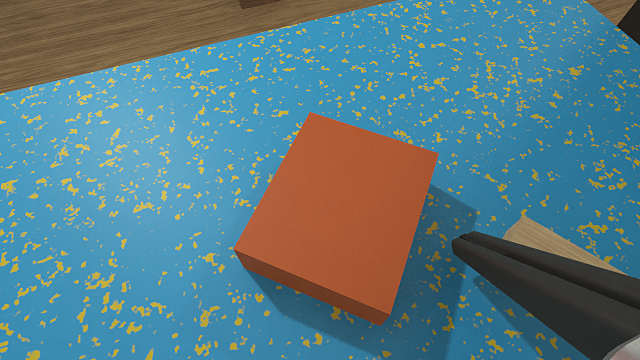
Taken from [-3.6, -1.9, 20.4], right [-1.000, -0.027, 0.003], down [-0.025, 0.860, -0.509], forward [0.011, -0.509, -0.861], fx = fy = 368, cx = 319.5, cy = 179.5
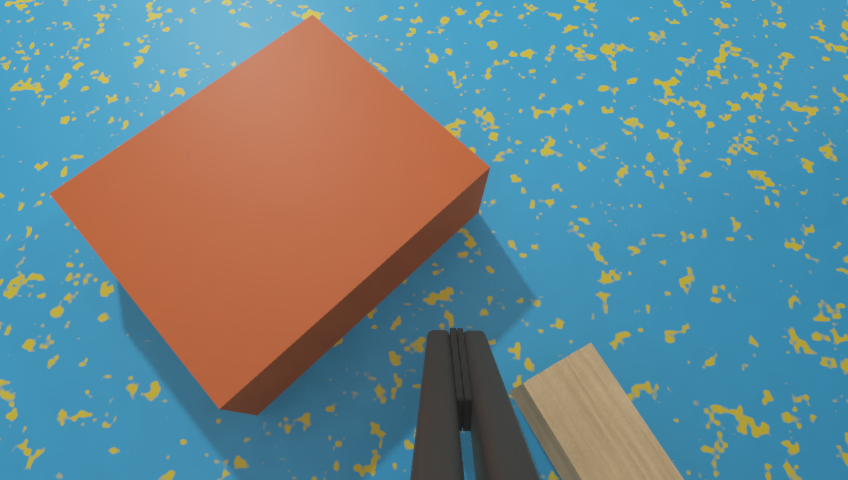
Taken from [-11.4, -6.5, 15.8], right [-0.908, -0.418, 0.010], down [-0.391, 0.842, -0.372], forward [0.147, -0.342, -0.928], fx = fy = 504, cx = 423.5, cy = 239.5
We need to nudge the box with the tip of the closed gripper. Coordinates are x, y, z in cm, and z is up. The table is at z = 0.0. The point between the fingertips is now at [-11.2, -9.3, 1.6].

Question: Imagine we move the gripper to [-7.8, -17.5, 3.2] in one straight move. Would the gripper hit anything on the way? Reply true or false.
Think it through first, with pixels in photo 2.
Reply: Path of the gripper's tip: [455, 341] to [462, 53]
Height above the table: 1.6 cm to 3.2 cm
After 3.1 cm, a finger hits the box at [433, 223].
Answer: true

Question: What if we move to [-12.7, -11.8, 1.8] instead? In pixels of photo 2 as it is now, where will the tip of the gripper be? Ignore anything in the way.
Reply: [537, 284]

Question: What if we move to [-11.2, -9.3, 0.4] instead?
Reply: [453, 349]
